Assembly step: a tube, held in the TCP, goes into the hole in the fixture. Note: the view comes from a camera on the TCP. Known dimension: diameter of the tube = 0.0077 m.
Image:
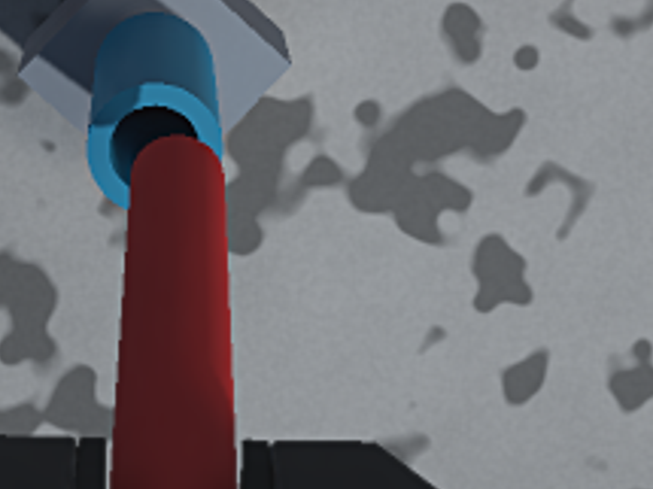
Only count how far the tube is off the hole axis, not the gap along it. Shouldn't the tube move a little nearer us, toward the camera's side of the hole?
No
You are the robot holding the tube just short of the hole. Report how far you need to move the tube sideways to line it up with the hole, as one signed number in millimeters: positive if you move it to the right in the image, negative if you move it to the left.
-1.9 mm
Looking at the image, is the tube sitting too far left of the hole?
No
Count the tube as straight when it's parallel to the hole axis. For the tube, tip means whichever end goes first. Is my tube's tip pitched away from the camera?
No.
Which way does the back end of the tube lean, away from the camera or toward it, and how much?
Away from the camera, 5 degrees.
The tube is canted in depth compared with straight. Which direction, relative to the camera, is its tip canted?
Toward the camera
